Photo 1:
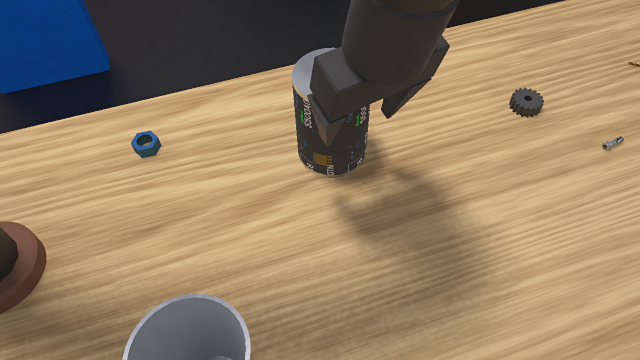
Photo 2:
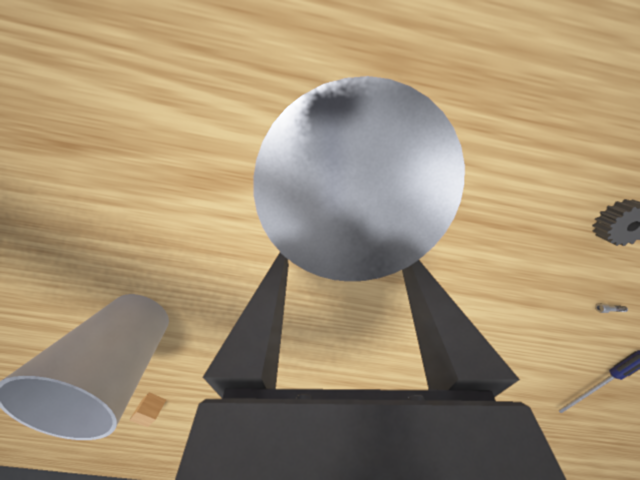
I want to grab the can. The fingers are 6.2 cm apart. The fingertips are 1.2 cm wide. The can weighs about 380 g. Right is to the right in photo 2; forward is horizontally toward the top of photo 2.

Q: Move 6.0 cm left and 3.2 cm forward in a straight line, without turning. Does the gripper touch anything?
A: Yes.
